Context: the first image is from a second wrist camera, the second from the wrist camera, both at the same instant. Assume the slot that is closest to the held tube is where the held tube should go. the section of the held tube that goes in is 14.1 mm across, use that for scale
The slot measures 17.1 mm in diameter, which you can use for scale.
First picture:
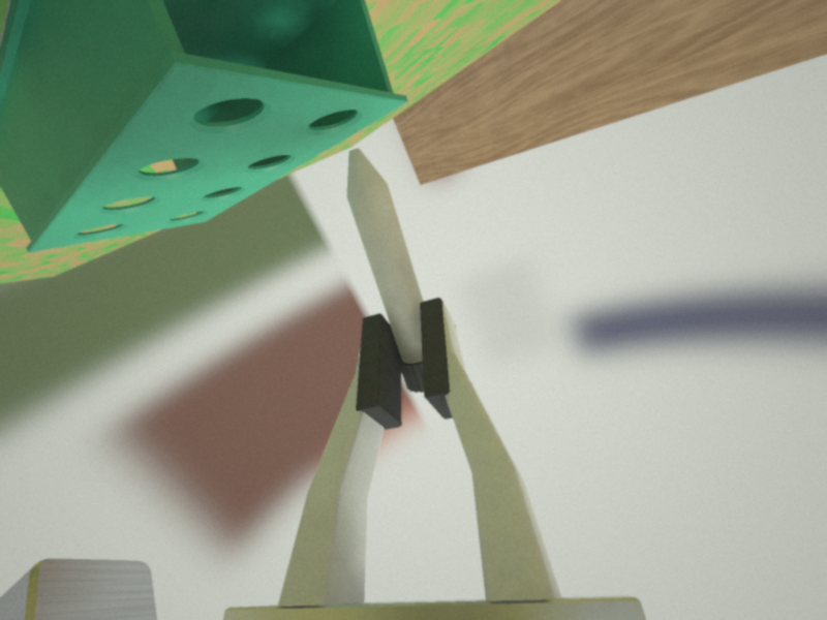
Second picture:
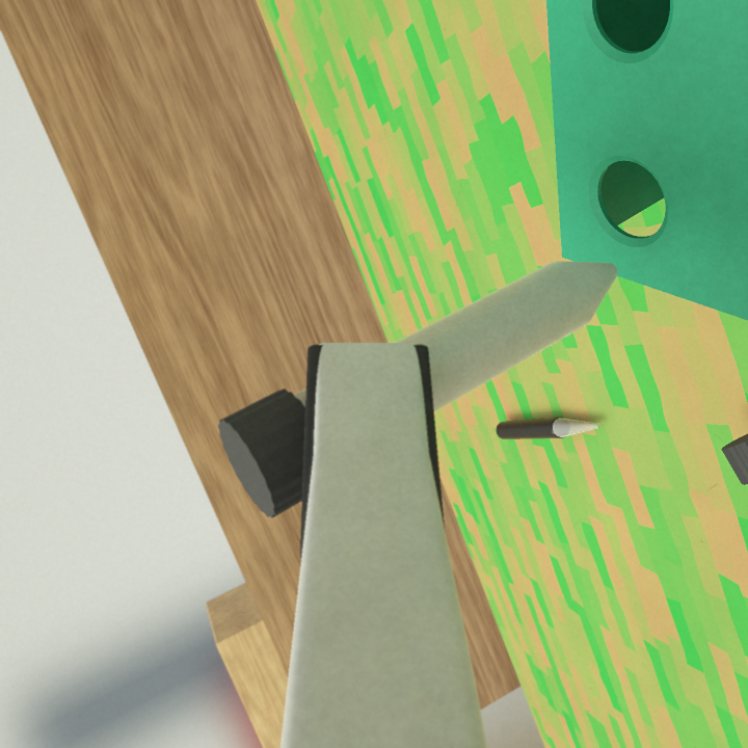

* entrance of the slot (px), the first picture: (334, 123)
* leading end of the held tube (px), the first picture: (354, 150)
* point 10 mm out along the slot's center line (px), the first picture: (345, 153)
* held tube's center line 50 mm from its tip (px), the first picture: (401, 295)
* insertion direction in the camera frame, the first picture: [-0.31, -0.92, -0.22]
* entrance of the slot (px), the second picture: (626, 202)
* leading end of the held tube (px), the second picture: (610, 270)
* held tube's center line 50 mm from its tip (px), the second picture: (416, 376)
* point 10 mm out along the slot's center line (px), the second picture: (594, 221)
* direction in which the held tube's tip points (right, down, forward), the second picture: [0.81, -0.43, 0.40]
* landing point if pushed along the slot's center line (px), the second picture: (649, 246)
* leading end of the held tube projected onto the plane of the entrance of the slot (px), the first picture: (340, 110)

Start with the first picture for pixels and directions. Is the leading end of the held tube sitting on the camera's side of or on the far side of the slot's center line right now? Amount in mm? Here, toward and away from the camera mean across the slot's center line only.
camera's side, 9.8 mm

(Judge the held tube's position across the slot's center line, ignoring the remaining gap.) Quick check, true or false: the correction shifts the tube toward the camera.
False

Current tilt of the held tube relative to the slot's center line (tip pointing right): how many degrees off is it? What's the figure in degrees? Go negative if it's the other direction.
1
